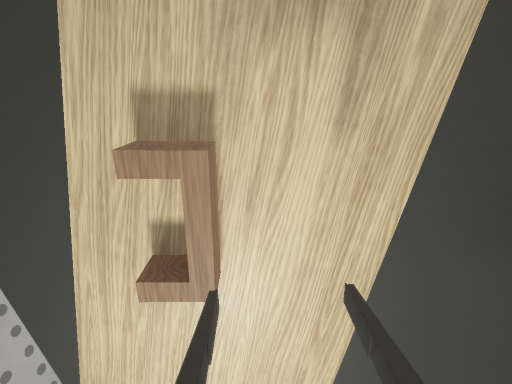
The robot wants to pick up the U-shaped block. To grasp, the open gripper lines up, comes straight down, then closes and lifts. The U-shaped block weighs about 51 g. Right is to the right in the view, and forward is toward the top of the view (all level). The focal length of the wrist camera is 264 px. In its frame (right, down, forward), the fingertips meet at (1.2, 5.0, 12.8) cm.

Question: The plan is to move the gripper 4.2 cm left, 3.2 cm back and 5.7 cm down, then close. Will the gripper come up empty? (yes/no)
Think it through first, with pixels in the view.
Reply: Open fingertips: (172, 278) and (255, 274)
Their height above the table: 1.1 cm
Way in: a finger hits the U-shaped block at (162, 290).
Answer: yes

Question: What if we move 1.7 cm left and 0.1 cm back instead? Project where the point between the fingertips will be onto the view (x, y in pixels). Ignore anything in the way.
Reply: (246, 297)

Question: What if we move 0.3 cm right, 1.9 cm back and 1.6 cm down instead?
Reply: (282, 301)

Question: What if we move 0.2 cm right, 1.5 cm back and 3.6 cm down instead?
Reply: (277, 273)

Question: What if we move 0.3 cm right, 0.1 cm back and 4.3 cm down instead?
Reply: (278, 248)
